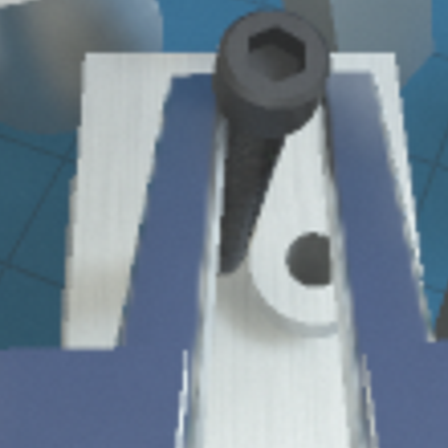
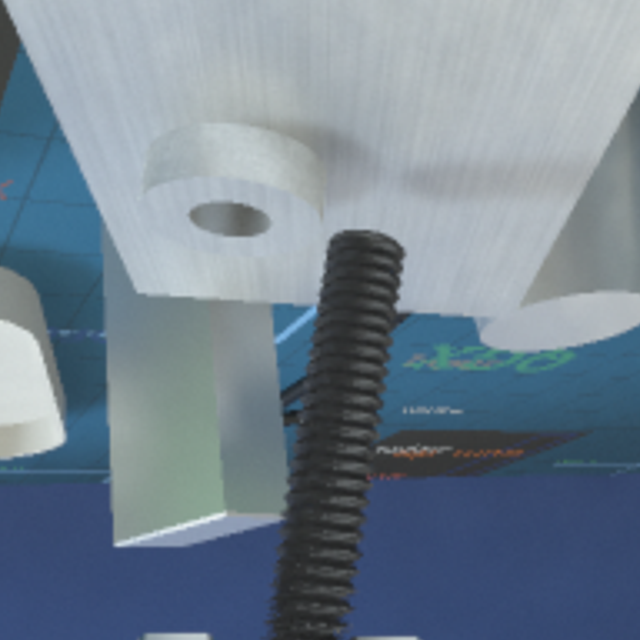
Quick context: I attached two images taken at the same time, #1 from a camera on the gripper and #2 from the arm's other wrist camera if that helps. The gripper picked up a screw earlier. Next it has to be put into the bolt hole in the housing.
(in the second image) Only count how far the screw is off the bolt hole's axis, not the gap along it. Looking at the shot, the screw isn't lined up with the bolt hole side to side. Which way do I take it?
Left

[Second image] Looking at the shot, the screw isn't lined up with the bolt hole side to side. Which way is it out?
Right

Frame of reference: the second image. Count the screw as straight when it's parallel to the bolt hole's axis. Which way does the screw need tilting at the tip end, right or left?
Left
